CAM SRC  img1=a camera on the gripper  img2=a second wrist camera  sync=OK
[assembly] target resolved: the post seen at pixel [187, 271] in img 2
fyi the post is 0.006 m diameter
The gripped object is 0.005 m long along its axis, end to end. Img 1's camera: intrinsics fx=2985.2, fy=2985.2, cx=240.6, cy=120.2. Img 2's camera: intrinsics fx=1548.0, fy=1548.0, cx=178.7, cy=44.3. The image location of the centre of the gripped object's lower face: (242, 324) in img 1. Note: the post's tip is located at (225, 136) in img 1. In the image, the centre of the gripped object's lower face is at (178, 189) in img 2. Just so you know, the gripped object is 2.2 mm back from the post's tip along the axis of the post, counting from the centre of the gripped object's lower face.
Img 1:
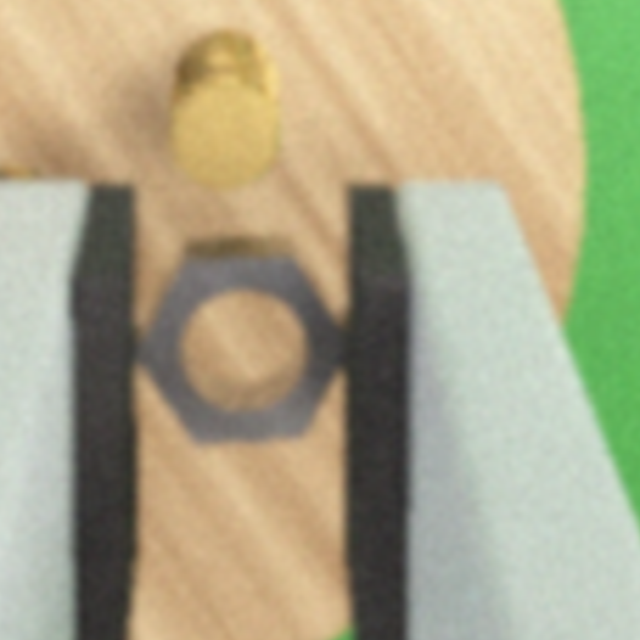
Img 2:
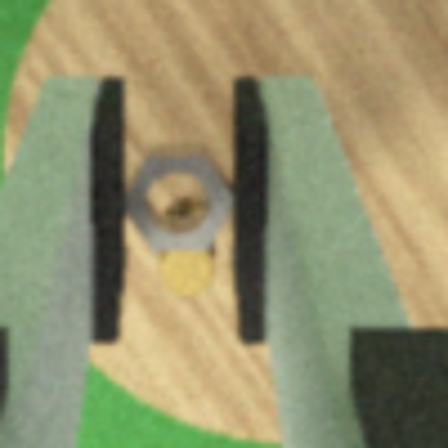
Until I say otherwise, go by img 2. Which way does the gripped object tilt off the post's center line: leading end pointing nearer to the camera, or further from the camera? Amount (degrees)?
0°

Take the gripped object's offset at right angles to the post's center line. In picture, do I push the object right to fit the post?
Yes

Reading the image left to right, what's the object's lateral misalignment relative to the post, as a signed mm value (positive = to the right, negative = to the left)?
-1.0 mm

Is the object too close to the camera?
Yes.

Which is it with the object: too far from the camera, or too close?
Too close to the camera, 9.5 mm.

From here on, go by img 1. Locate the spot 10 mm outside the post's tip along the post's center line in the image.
(225, 178)

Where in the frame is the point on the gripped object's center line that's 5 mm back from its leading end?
(243, 351)

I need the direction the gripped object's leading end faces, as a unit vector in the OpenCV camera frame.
[-0.02, -0.20, 0.98]

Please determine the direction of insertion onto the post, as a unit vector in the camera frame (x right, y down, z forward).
[-0.01, -0.20, 0.98]

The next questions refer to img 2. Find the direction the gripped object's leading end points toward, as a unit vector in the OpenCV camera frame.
[0.02, -0.19, 0.98]

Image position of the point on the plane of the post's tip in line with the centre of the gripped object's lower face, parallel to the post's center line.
(178, 182)

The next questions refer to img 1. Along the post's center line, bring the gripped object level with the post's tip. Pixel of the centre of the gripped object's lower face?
(241, 314)
